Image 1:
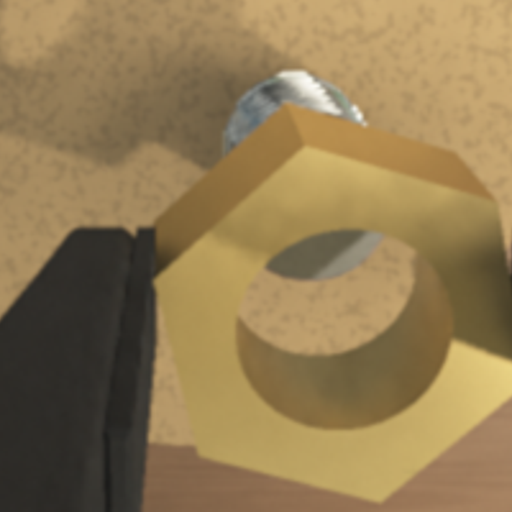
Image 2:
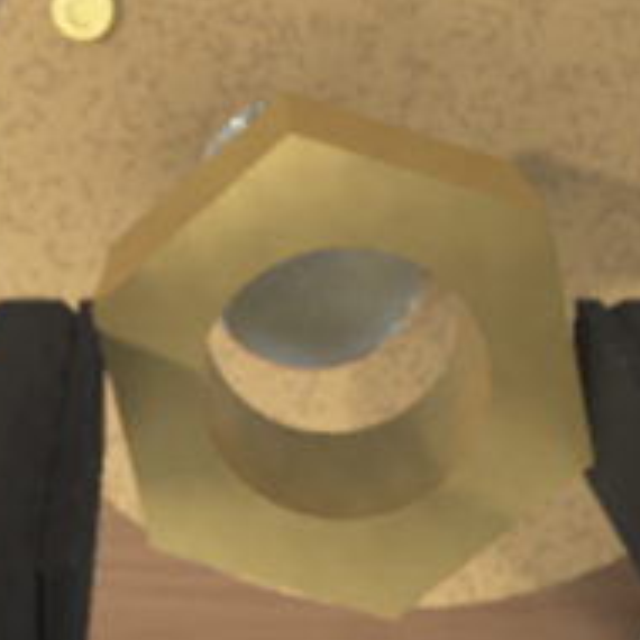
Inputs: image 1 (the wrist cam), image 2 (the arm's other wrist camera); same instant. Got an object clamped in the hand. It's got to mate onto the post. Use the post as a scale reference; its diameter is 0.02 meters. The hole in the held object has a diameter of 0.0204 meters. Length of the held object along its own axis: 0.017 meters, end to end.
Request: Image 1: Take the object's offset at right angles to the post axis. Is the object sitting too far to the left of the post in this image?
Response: Yes
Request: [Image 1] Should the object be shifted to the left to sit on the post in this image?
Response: No
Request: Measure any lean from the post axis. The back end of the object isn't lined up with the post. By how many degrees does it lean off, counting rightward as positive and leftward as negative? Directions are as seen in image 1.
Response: +2°
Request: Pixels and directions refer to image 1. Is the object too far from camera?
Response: Yes
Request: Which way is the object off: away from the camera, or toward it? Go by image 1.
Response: away
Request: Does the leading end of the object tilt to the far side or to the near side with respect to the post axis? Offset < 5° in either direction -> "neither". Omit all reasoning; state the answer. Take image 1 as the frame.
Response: neither
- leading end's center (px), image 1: (321, 267)
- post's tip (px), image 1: (311, 206)
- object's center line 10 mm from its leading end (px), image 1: (334, 303)
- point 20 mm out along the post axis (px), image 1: (327, 264)
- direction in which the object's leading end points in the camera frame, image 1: [-0.04, -0.29, 0.96]
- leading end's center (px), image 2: (331, 312)
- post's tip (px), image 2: (311, 273)
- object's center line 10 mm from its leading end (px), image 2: (338, 353)
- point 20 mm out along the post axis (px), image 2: (332, 350)
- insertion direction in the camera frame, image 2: [0.00, -0.28, 0.96]
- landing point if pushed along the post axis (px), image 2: (314, 255)
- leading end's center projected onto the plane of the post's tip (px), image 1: (309, 220)
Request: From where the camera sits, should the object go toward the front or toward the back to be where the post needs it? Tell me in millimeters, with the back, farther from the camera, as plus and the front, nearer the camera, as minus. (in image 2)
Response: +2 mm
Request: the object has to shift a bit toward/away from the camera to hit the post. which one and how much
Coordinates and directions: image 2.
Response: away, 2 mm
